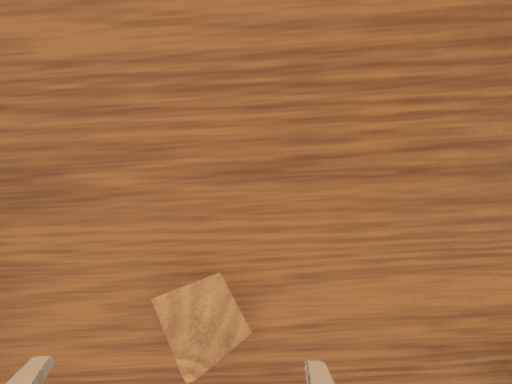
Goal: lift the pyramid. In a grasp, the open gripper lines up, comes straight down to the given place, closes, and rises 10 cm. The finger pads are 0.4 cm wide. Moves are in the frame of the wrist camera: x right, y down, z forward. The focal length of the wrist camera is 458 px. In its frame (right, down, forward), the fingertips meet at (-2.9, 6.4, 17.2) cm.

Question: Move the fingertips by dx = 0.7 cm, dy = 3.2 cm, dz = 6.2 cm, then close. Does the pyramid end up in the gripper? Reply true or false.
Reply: false
